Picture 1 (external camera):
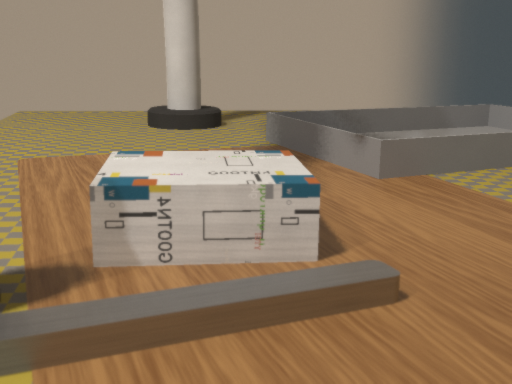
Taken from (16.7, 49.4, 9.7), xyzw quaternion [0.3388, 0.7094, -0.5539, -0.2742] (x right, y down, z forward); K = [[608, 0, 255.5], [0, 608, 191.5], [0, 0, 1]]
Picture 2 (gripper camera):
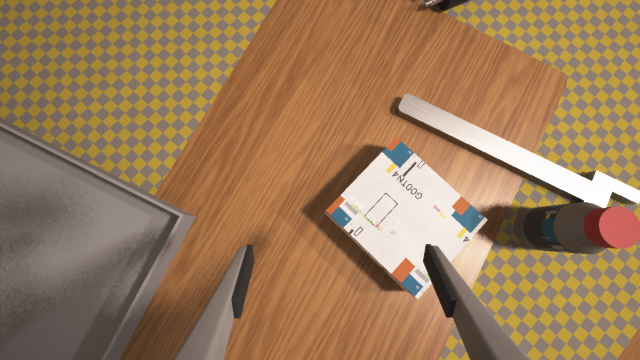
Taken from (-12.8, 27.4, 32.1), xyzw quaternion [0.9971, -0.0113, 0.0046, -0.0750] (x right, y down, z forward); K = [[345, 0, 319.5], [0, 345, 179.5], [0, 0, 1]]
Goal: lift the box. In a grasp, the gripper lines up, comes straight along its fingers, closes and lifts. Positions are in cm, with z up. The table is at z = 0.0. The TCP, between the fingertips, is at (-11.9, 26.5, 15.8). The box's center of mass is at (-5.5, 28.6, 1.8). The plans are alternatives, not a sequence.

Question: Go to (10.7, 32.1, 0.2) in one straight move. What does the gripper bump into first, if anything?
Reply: The bottle

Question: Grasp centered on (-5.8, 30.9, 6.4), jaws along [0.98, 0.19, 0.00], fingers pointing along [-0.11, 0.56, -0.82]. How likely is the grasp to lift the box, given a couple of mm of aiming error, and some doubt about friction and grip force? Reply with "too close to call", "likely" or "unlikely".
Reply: unlikely

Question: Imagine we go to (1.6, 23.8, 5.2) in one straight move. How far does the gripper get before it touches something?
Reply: All the way

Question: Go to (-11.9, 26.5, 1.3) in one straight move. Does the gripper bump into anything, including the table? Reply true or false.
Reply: true
